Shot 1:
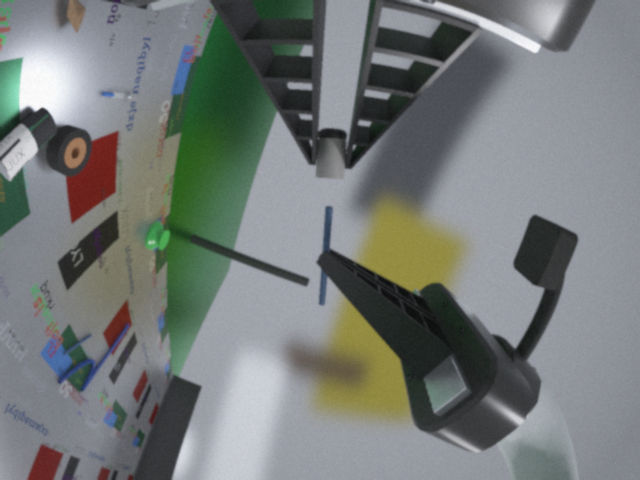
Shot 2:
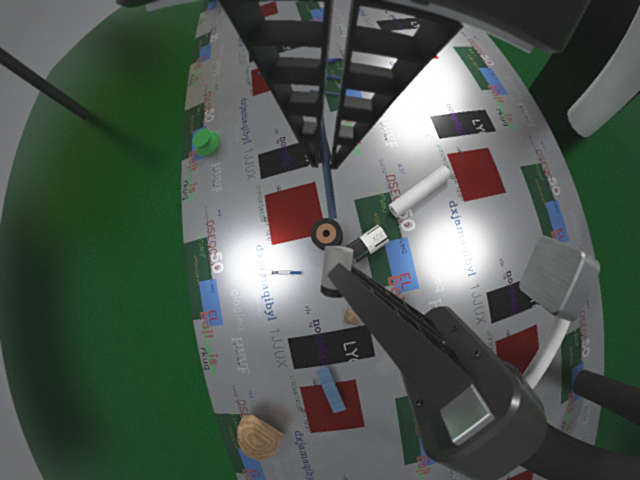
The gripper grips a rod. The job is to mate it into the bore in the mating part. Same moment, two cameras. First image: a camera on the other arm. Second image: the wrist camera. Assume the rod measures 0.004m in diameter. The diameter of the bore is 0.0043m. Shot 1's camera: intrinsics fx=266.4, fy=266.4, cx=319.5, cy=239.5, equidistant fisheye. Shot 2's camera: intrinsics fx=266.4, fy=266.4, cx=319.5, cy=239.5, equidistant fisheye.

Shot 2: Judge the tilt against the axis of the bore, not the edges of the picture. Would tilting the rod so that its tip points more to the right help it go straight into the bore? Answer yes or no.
no

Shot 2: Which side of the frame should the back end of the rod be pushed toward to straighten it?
Right

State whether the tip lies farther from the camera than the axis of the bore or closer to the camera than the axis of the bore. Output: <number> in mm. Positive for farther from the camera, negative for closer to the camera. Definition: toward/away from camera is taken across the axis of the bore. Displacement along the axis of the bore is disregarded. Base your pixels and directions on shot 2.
-1

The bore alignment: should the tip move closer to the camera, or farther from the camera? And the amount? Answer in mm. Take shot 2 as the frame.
1 mm farther
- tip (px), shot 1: [329, 207]
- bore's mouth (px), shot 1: [329, 178]
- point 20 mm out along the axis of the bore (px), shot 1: [327, 218]
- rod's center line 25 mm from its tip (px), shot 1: [326, 250]
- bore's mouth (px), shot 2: [339, 248]
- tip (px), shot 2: [333, 218]
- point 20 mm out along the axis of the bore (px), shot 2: [343, 208]
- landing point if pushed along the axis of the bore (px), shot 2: [329, 248]
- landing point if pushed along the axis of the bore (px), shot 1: [331, 178]

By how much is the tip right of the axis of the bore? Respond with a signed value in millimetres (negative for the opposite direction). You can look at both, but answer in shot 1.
1

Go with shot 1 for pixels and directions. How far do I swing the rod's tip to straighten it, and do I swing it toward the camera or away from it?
13°, away from the camera
